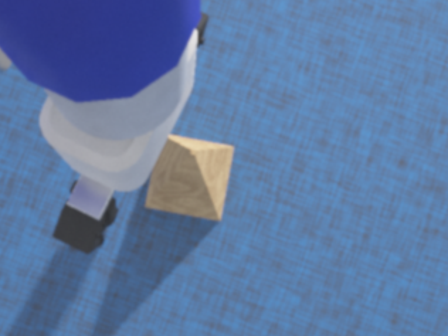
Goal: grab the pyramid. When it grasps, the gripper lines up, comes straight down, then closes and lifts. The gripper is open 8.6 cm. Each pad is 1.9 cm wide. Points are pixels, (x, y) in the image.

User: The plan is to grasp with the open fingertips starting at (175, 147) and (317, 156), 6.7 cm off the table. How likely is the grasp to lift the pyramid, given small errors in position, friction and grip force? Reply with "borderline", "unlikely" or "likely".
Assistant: borderline
